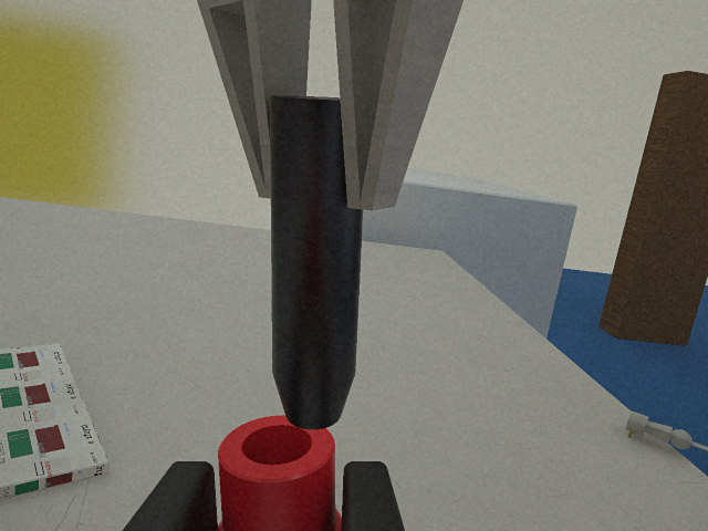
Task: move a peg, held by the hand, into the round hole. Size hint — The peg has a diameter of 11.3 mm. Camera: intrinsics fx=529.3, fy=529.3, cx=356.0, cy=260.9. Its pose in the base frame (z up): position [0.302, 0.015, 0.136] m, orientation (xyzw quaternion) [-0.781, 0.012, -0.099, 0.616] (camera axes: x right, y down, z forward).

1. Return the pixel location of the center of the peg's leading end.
[313, 412]

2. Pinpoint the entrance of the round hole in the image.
[277, 443]

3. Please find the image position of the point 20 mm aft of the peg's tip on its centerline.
[316, 279]

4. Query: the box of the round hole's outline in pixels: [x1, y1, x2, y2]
[241, 425, 312, 464]

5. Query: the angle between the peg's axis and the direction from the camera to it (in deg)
56

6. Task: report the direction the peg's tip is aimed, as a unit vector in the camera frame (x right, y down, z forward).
[-0.04, 0.95, 0.32]

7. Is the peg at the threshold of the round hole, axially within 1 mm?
No

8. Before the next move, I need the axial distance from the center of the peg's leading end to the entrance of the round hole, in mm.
12.0

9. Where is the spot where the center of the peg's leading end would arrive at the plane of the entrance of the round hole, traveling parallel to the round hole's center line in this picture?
[314, 487]

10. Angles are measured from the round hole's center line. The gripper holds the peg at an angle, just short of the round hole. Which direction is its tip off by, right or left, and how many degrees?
Left, 2 degrees

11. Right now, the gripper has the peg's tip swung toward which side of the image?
Left

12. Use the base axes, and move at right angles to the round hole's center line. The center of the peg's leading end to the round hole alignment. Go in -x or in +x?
-x

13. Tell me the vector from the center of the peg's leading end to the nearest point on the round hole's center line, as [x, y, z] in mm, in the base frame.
[-5.4, 12.0, -0.8]

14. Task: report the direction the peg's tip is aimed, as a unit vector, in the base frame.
[0.11, 0.08, -0.99]

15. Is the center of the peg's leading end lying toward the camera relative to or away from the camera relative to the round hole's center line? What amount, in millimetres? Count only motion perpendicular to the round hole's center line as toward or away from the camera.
11.9 mm toward

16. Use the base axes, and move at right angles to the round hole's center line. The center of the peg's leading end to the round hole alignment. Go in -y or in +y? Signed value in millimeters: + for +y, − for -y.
12.0

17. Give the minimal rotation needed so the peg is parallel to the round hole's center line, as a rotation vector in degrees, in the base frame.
[-5, -1, -1]

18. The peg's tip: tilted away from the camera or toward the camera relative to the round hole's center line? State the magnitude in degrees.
5° away

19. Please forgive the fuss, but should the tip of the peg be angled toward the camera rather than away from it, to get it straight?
Yes
